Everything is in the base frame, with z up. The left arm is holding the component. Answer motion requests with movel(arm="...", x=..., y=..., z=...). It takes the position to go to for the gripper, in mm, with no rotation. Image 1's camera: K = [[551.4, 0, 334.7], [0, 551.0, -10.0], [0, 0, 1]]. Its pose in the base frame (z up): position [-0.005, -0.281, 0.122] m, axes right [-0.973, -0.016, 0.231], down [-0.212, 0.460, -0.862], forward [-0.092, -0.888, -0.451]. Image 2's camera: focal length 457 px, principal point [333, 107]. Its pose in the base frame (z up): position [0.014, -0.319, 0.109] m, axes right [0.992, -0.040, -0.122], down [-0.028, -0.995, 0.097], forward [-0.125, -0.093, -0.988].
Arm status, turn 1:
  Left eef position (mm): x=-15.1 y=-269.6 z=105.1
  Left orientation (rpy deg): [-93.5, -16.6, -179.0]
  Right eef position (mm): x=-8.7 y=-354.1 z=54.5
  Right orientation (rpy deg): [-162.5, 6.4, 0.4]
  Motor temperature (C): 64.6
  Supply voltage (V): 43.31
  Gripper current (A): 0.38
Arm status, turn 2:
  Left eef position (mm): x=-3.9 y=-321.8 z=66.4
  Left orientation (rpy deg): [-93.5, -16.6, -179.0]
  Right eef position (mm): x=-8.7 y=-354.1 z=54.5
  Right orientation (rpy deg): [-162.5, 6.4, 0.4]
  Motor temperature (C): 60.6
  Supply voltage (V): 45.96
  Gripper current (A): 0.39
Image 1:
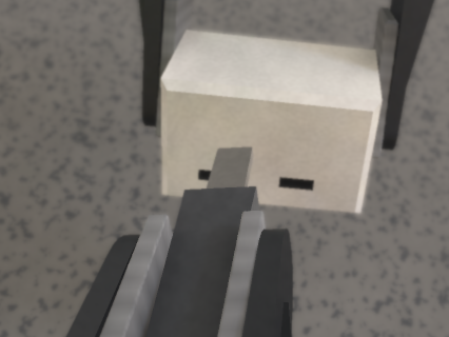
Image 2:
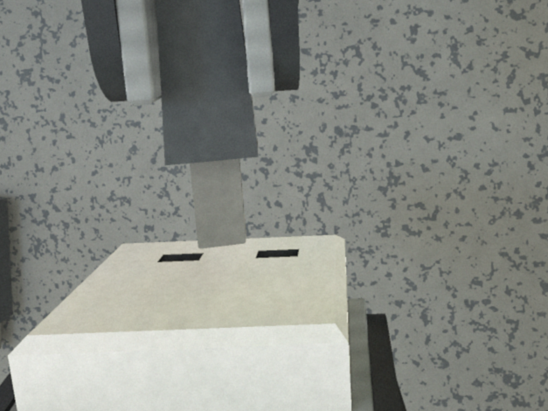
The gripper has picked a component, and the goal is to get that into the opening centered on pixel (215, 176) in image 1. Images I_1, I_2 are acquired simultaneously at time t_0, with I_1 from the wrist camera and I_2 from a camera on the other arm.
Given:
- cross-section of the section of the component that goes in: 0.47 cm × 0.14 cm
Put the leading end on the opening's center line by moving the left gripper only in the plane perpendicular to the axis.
movel(arm="left", x=-1.4, y=-321.1, z=54.9)

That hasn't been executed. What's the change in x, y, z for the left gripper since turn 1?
x=11.2 y=-52.2 z=-38.7
